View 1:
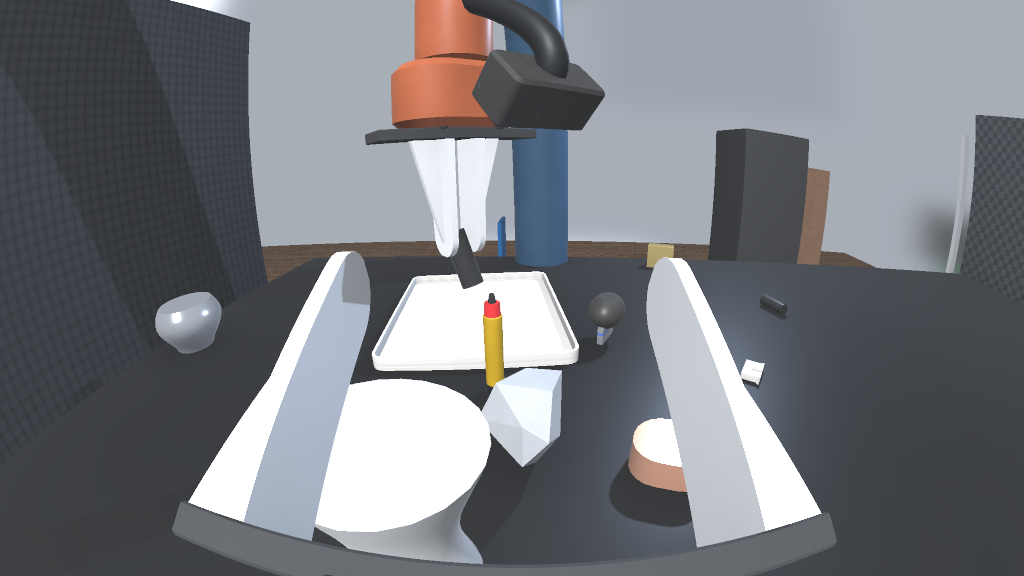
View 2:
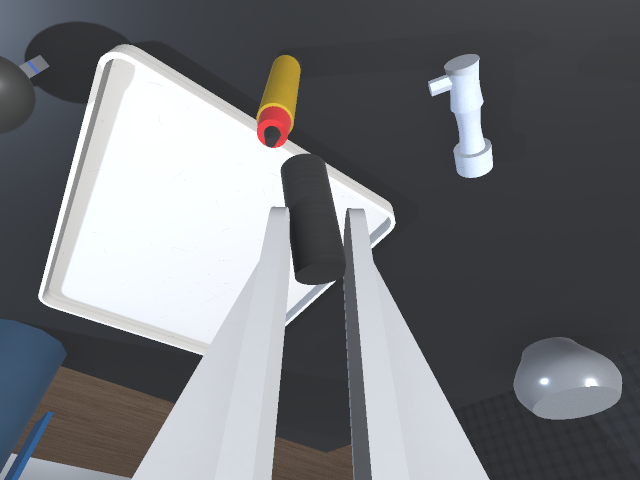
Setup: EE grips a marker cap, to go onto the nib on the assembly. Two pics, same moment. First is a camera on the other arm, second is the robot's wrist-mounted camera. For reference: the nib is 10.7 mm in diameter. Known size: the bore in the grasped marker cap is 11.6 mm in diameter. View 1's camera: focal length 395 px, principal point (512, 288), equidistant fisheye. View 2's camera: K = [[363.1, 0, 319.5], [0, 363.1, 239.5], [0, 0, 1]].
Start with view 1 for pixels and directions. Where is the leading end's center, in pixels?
(473, 284)
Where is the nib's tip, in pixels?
(491, 293)
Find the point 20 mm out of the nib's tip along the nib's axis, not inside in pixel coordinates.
(490, 262)
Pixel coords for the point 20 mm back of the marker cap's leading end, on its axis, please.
(461, 253)
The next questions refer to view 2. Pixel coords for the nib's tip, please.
(270, 142)
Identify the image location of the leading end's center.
(303, 168)
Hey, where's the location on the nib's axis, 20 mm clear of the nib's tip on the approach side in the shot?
(262, 180)
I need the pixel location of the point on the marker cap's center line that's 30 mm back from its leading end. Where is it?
(319, 259)
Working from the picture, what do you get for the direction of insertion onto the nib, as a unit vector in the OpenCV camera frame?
[0.01, -0.68, 0.73]
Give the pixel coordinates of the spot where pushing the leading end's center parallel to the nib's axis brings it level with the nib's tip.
(304, 156)
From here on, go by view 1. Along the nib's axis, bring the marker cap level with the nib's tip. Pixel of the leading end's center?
(473, 295)
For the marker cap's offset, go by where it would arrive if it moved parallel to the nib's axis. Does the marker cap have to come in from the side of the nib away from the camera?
No
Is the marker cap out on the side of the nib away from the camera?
No
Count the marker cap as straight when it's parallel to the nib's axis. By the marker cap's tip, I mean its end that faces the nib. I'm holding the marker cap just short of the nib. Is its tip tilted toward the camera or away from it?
Toward the camera.
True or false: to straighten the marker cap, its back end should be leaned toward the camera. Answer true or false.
true
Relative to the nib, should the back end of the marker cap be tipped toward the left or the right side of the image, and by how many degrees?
Toward the right side, 18 degrees
